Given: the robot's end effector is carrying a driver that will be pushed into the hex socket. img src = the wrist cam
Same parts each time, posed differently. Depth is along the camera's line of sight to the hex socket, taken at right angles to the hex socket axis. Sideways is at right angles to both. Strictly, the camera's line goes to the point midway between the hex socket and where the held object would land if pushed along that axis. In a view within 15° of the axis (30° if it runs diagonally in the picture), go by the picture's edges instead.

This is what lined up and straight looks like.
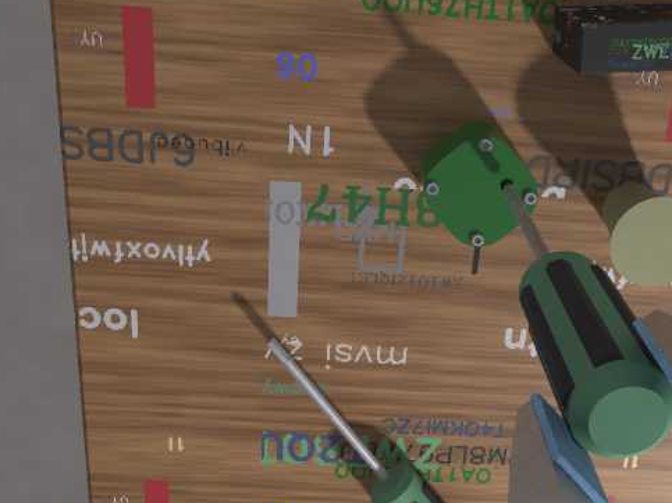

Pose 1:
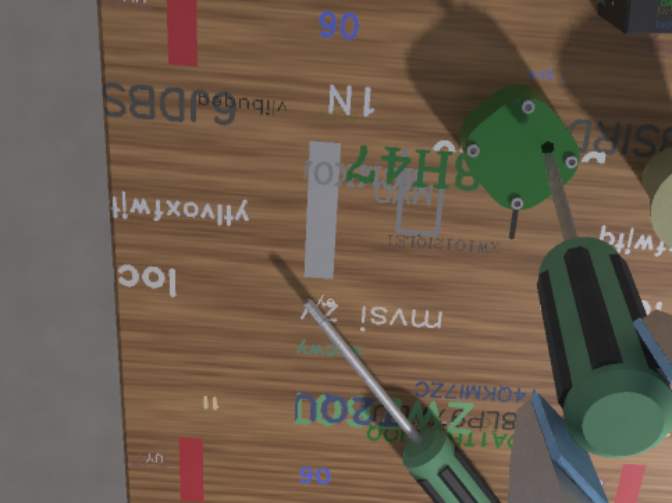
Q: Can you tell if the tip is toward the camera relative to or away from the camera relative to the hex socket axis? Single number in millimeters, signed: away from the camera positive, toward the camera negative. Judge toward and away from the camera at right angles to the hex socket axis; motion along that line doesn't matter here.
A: 0.2
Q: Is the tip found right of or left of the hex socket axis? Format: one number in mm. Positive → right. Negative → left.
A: -1.4
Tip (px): (548, 158)
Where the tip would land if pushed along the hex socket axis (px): (544, 150)

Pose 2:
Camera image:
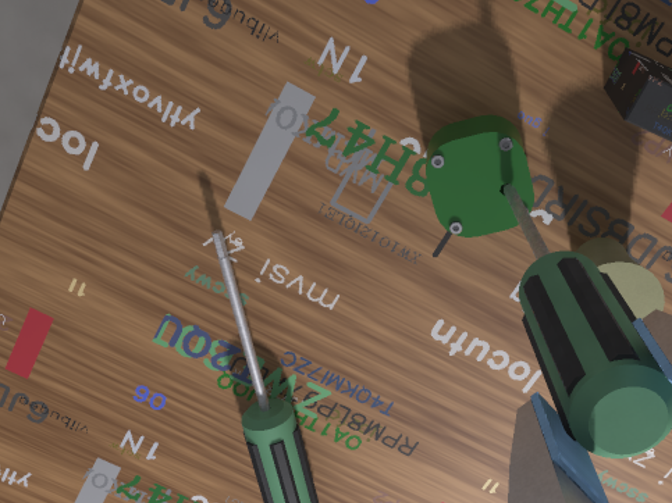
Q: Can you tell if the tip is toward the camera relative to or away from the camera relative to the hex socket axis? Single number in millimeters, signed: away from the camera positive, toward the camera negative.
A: -0.7
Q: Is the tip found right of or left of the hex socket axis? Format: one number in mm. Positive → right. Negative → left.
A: 0.8
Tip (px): (508, 189)
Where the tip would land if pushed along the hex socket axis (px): (508, 187)

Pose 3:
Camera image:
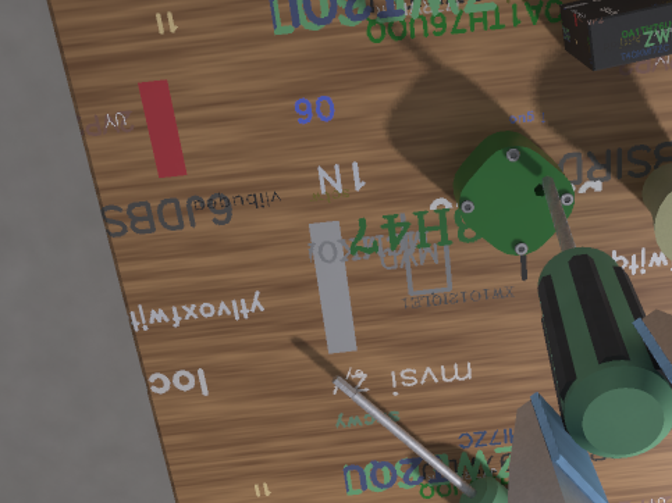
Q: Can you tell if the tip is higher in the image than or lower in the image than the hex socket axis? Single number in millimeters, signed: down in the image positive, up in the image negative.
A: -4.0
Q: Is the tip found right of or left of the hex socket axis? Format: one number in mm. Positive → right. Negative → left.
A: 1.4
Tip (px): (547, 180)
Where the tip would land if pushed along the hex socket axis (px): (545, 178)

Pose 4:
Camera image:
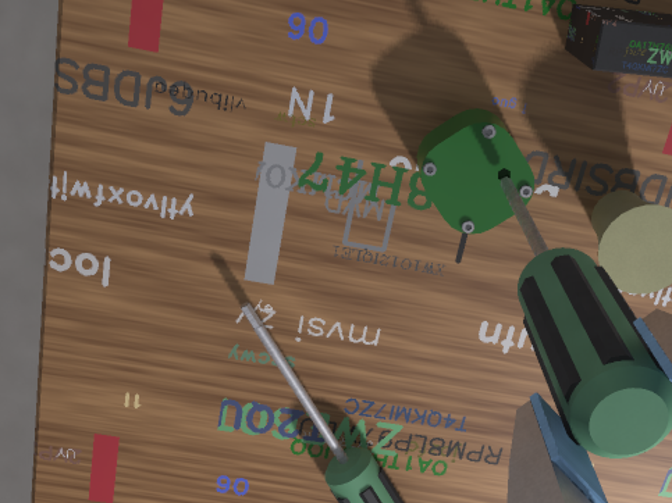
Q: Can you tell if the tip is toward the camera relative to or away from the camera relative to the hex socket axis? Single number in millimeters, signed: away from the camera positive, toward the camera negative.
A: 0.9
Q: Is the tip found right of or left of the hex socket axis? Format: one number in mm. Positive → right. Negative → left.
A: -0.6
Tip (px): (505, 182)
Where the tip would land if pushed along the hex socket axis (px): (503, 178)

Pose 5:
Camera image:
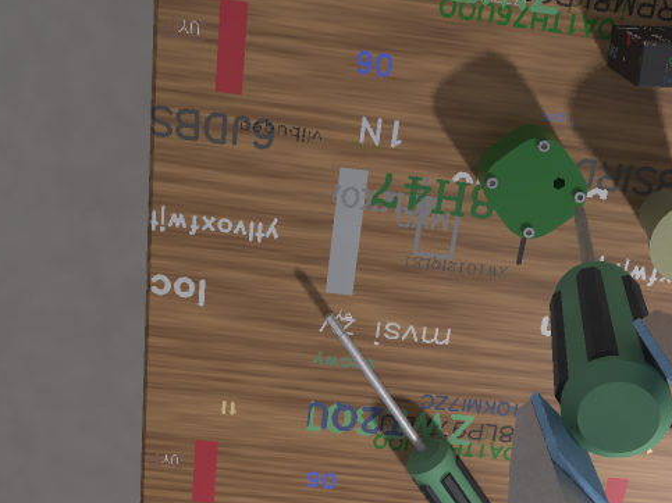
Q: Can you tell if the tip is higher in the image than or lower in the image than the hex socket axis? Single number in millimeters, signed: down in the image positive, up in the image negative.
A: -1.3
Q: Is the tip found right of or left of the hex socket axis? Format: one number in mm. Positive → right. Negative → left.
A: -0.7
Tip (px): (579, 211)
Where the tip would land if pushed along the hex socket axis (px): (557, 180)

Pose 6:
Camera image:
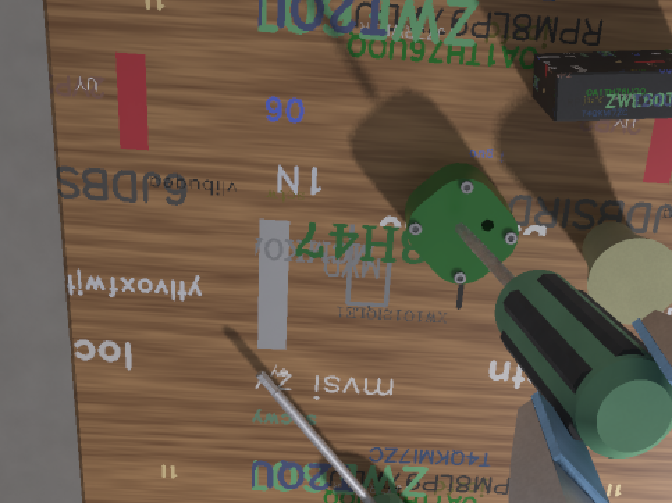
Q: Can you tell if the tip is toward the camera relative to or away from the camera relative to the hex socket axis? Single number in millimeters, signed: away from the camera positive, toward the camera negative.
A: -6.0
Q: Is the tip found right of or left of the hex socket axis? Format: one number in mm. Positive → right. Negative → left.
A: -9.2
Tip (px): (460, 228)
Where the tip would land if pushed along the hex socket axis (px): (457, 218)

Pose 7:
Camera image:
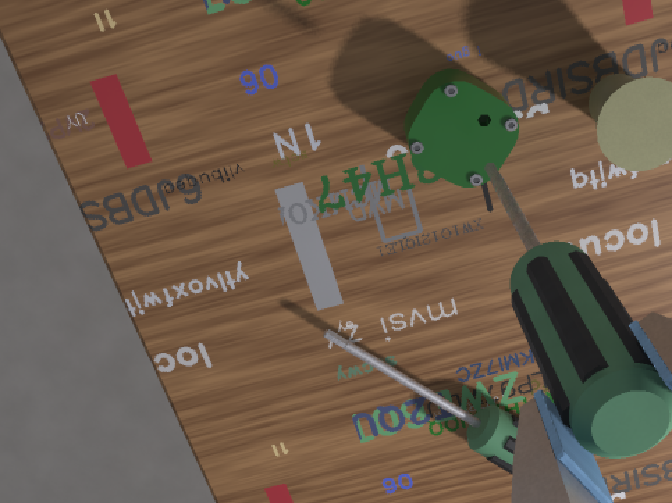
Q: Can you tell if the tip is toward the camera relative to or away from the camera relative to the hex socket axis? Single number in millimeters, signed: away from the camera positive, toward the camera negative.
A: 7.9
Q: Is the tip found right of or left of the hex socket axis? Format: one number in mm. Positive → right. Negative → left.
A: -5.9
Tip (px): (490, 167)
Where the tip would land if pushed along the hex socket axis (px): (479, 147)
